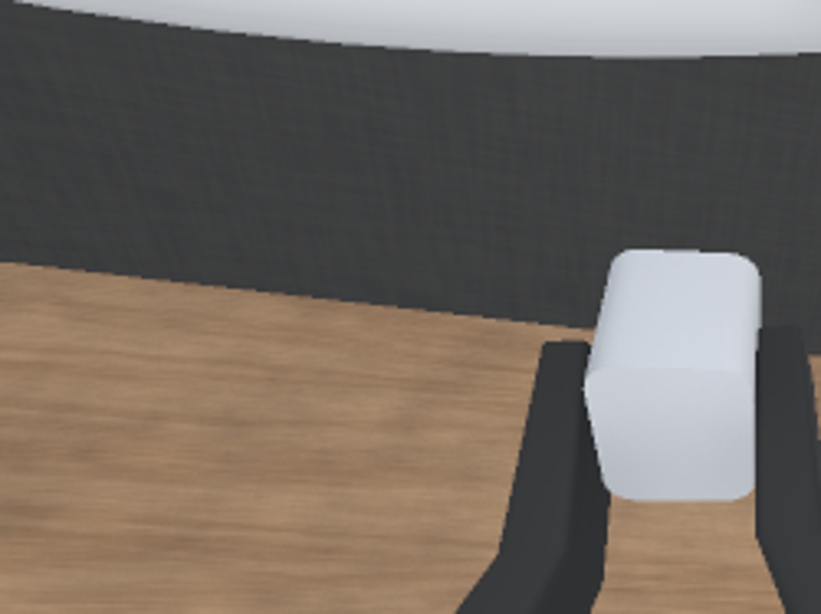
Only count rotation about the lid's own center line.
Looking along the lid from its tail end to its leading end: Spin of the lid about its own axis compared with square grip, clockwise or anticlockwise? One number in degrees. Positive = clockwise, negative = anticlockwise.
+8
